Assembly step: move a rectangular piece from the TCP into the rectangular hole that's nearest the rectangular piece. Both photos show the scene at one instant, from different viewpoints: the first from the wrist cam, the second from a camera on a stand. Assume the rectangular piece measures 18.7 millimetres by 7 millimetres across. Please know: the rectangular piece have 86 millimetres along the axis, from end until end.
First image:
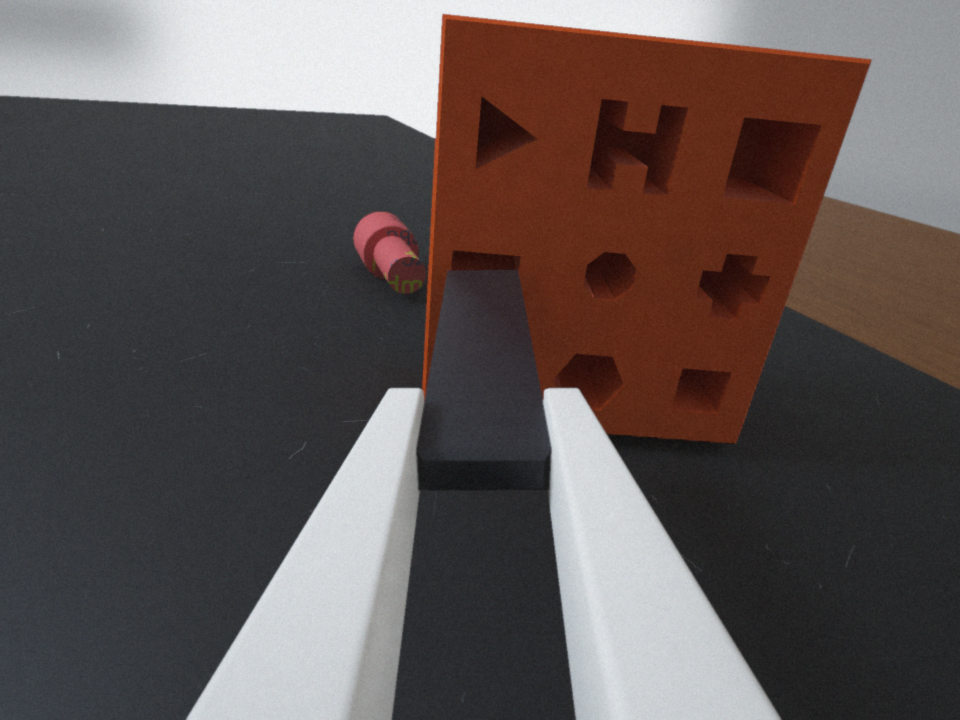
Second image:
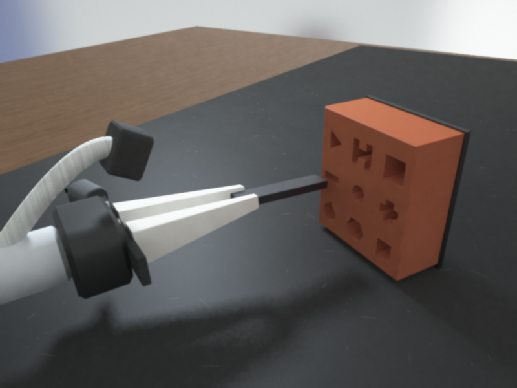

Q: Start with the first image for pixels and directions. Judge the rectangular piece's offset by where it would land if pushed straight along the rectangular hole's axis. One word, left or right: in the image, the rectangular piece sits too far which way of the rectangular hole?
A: left
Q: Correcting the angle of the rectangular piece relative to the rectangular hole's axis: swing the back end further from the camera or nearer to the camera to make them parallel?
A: further
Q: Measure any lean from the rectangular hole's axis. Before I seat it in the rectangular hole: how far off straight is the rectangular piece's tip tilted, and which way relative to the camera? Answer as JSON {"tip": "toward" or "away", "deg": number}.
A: {"tip": "away", "deg": 2.4}
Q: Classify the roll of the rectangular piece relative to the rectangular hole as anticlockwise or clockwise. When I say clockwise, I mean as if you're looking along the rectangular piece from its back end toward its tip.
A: anticlockwise
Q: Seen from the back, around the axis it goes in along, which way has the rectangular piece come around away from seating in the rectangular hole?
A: Counterclockwise
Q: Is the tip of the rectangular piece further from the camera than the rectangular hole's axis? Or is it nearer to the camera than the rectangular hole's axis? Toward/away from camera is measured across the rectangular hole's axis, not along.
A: further
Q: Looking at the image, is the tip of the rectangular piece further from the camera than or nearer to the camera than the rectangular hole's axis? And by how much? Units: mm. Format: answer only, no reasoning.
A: further, 0.9 mm
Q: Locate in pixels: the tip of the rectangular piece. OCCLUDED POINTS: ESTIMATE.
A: (482, 281)
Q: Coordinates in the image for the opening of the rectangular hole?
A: (485, 266)
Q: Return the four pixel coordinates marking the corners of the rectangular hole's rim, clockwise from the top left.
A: (452, 250), (520, 256), (517, 281), (450, 275)
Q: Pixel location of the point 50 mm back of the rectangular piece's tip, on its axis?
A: (483, 362)
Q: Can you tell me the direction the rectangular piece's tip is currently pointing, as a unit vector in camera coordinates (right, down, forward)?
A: [0.00, -0.42, 0.91]
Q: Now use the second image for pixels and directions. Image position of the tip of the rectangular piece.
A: (321, 180)
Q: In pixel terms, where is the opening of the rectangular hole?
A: (331, 177)
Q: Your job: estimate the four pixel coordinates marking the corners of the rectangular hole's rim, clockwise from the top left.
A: (325, 169), (338, 177), (338, 185), (325, 177)
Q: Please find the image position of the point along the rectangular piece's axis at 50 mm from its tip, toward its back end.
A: (273, 192)
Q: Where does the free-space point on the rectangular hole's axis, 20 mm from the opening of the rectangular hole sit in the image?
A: (313, 182)
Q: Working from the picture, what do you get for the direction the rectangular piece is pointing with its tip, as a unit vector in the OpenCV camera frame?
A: [0.88, -0.21, 0.44]
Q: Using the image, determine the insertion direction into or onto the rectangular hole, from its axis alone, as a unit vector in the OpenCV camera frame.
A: [0.87, -0.25, 0.42]
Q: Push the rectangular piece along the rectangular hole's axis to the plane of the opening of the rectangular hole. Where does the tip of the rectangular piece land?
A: (331, 178)
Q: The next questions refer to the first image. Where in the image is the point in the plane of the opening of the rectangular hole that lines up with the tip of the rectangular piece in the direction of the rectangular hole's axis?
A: (482, 268)
